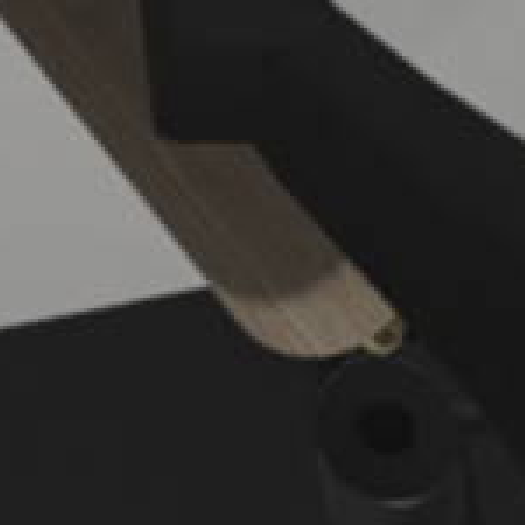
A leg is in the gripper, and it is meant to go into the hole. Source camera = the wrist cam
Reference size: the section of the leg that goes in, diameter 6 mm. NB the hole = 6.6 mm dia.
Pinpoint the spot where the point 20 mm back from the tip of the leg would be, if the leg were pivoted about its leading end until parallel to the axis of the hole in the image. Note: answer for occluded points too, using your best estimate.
(367, 225)

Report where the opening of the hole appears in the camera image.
(385, 426)

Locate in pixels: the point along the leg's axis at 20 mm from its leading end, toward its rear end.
(309, 238)

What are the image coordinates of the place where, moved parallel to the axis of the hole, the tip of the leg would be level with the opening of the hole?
(389, 416)

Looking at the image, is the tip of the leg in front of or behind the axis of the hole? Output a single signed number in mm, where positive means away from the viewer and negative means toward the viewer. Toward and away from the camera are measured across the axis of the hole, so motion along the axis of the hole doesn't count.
1.1

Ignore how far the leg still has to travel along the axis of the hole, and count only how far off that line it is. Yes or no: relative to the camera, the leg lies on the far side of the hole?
Yes

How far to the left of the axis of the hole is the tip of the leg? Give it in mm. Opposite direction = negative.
-0.5

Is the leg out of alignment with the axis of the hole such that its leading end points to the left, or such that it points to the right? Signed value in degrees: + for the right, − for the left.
17

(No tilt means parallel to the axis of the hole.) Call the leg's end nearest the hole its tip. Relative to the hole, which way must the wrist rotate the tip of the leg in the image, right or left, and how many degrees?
Left, 17 degrees

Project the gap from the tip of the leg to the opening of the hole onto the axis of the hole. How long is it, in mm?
21.1 mm

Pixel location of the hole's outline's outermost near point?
(389, 456)

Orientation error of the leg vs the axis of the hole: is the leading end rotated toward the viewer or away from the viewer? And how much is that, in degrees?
2° away

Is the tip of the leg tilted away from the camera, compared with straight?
Yes

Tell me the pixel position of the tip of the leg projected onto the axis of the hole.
(375, 337)

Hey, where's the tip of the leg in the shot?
(378, 326)
